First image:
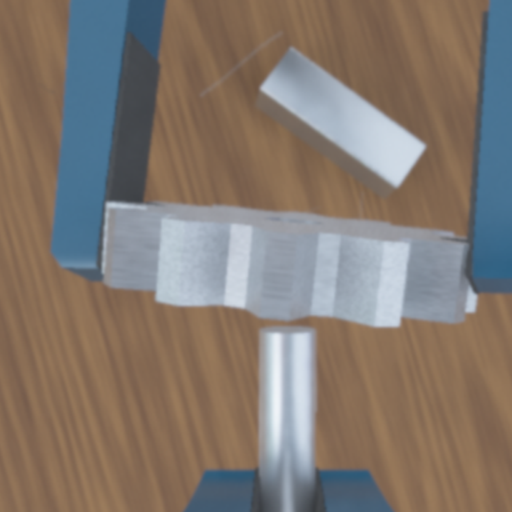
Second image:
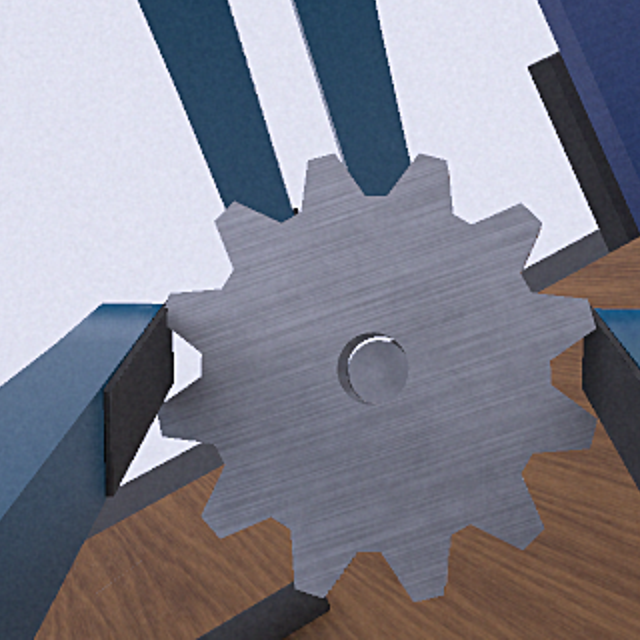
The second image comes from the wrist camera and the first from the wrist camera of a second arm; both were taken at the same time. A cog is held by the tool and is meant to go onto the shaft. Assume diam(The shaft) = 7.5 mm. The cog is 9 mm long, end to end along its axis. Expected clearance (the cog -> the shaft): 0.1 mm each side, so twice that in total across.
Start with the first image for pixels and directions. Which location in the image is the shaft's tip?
(287, 329)
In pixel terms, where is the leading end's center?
(287, 291)
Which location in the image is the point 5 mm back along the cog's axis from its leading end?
(291, 253)
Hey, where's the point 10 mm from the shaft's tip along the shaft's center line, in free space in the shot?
(287, 253)
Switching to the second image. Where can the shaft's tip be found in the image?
(379, 371)
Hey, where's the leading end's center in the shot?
(380, 370)
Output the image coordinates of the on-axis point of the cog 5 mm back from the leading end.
(376, 369)
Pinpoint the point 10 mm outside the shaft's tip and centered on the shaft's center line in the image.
(380, 369)
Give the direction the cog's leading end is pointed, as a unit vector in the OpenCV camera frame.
[0.12, 0.20, 0.97]
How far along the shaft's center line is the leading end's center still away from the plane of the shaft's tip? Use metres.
0.005 m
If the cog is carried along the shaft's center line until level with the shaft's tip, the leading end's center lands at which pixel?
(379, 371)
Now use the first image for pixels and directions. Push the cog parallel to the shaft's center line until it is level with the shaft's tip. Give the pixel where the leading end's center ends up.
(287, 329)
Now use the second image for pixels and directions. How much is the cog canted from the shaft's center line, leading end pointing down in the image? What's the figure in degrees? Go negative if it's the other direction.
0
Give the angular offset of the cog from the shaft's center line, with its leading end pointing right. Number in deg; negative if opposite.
6
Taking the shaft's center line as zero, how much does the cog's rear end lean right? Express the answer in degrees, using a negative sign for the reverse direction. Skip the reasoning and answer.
-6
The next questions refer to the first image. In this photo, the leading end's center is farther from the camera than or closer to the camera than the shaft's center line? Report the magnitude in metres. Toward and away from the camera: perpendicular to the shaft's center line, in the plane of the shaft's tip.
0.000 m
